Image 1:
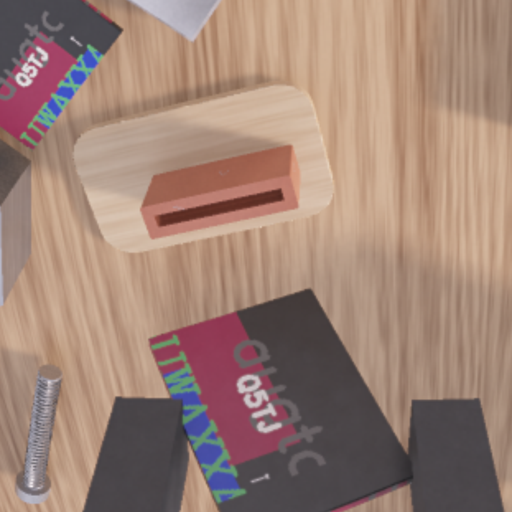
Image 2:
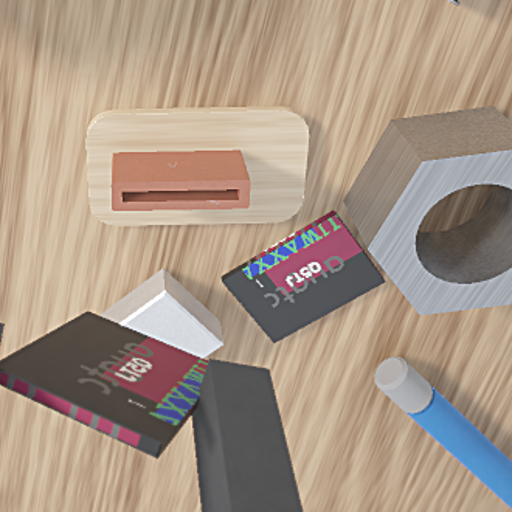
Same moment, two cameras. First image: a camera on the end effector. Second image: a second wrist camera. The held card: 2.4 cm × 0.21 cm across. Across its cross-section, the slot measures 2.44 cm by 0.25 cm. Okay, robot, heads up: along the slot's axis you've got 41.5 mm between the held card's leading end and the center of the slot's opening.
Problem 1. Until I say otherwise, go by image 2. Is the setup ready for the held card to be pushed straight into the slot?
Not yet. Swing the held card's rear end 18° right and 27° farther from the camera, pivoting on its leading end. Turn it 14° counterclockwise, as seen from its rear end. Move the held card 8 mm right and 3 mm closer to the camera. Then push it straight in.
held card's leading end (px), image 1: (230, 316)
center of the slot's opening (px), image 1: (218, 208)
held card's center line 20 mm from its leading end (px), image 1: (289, 434)
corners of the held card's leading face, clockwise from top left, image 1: (147, 337), (310, 286), (309, 296), (149, 346)
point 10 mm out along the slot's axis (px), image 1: (212, 235)
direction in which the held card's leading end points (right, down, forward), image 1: [-0.42, -0.65, 0.63]
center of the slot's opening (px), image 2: (180, 195)
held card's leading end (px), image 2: (151, 343)
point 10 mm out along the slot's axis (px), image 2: (184, 221)
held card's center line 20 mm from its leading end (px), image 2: (106, 381)
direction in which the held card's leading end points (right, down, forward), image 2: [0.35, -0.01, 0.94]
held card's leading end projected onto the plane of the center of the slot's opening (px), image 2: (145, 210)
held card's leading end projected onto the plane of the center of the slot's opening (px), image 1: (252, 183)
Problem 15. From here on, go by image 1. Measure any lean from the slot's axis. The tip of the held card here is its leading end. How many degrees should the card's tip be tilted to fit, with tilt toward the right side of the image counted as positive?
29°
